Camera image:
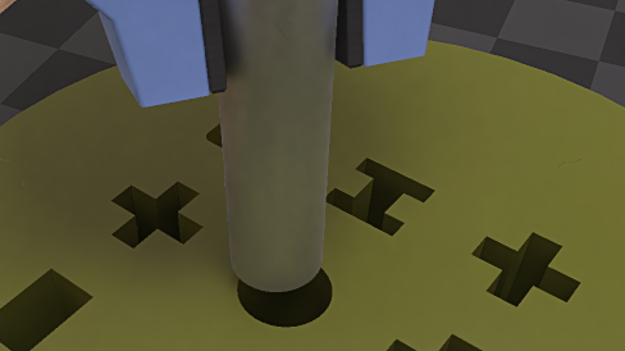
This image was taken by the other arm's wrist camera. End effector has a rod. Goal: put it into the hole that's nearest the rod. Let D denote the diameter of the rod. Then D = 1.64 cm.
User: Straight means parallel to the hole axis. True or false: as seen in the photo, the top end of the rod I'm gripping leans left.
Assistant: True

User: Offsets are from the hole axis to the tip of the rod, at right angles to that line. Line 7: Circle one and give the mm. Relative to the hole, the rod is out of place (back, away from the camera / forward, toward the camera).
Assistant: Back, away from the camera, 3.9 mm

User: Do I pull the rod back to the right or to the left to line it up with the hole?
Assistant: right

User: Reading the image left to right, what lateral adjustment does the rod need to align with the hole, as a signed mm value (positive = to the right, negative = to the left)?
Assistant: +1.8 mm

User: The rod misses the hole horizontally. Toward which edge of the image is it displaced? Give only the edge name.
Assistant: left
